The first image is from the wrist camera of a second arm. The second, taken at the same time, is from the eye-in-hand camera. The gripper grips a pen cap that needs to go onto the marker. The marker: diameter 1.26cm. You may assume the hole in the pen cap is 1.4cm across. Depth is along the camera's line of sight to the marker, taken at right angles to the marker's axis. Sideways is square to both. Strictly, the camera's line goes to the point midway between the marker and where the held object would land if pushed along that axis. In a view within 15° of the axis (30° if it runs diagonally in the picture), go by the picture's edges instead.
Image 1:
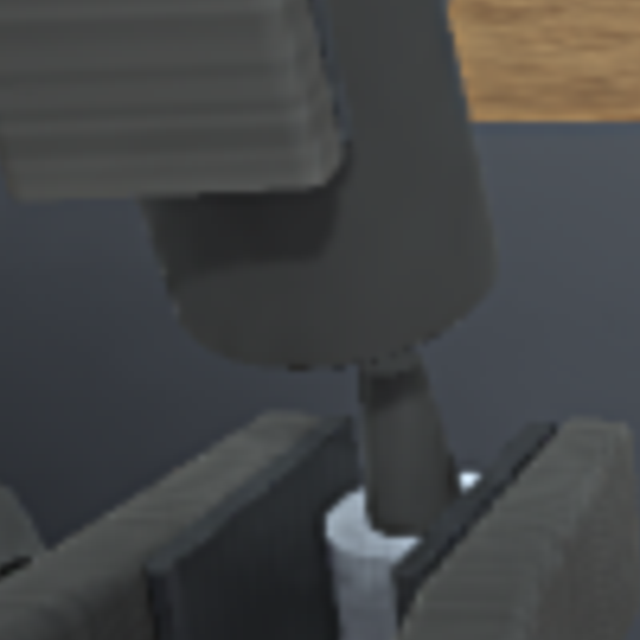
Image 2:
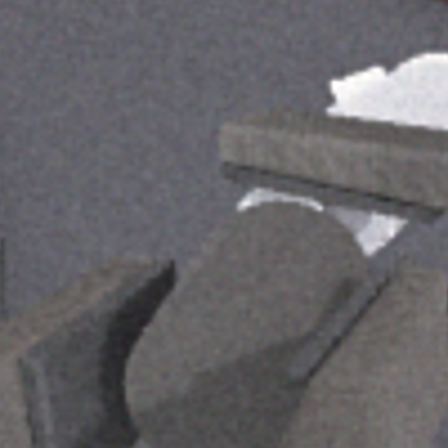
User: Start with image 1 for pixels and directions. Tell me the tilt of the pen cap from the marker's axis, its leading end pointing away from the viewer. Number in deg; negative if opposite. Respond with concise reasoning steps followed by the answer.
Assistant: If it were straight, the pen cap would be seen about 68° from end-on
It's seen about 57° from end-on
Its tail end leans 68 - 57 = 11° toward the viewer, so its leading end points away from the viewer
Answer: 11

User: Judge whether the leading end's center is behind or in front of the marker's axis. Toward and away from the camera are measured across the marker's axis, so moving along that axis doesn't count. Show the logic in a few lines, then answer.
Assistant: Image 1: leading end at [342, 280], marker at [390, 361]
Image 2: leading end at [286, 279], marker at [249, 255]
Let g be the gap along the axis, d the offset away from image 1's camera, and s the offset to the right in image 1
s ≈ -1.8 mm
In image 1 it looks 5.0 mm out along the axis: 0.91 g + 0.41 d = 5.0
In image 2 it looks -1.2 mm out along the axis: 0.45 g + 0.83 d - 0.33 s = -1.2
Solving: g = 8.6 mm, d = -6.8 mm
Answer: in front

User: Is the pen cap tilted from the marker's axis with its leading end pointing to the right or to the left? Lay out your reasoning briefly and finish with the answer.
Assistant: Leading end at [342, 280]
10 mm back along its center line: [299, 129]
If it were straight, that would be at [309, 114]
The difference has a component of 12.4 px to the left
At about 19.78 px/mm, that's 12.4 / 19.78 = 0.6 mm
Its tail end leans asin(0.6 / 10) = 3° that way, so its leading end points to the right
Answer: right
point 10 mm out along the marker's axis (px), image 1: [362, 212]
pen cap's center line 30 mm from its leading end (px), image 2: [237, 385]
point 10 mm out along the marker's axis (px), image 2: [214, 282]
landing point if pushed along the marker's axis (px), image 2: [312, 256]
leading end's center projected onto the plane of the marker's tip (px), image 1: [367, 412]
